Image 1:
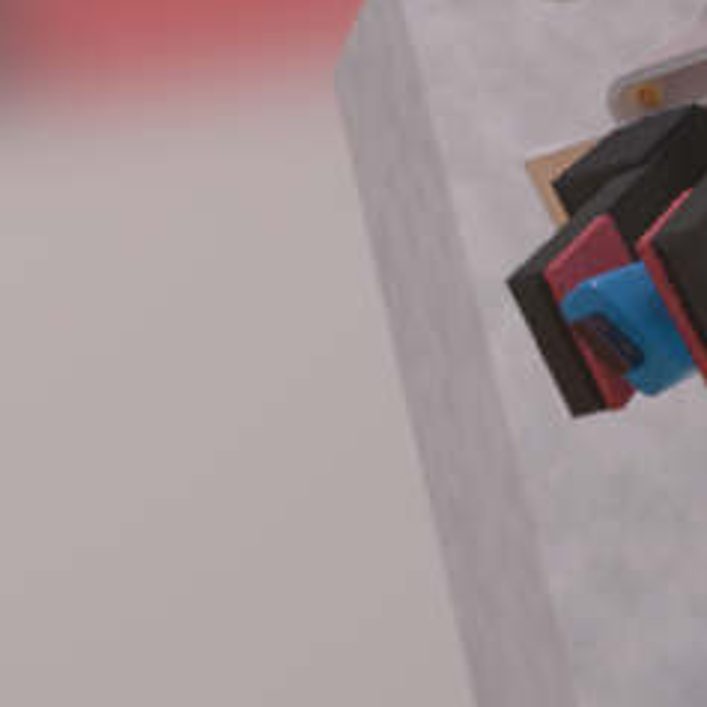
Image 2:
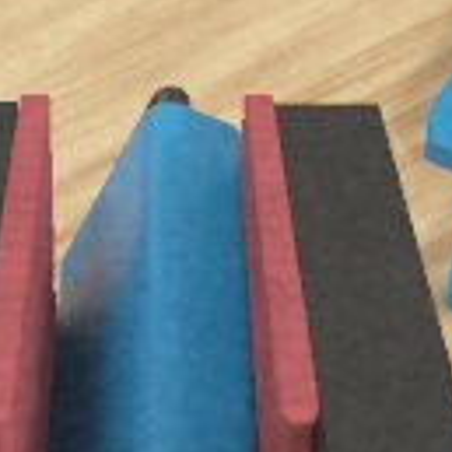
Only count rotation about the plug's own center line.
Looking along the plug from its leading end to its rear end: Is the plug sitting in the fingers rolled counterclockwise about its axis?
yes
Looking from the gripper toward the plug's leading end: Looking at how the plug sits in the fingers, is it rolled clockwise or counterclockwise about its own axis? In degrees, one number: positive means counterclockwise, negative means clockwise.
-24.3
